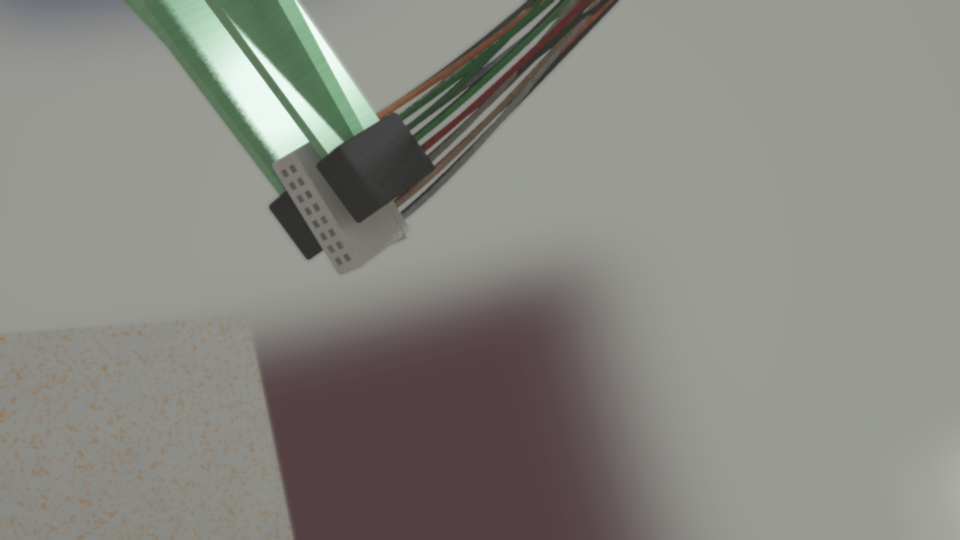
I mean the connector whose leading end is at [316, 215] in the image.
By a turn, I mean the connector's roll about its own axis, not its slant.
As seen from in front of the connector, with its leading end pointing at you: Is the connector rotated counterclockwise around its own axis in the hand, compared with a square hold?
no
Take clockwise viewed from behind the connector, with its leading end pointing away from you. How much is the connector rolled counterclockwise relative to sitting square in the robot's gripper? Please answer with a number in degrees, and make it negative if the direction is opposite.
8
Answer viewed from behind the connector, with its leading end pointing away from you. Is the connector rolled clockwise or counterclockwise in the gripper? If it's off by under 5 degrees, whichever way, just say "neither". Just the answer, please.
counterclockwise
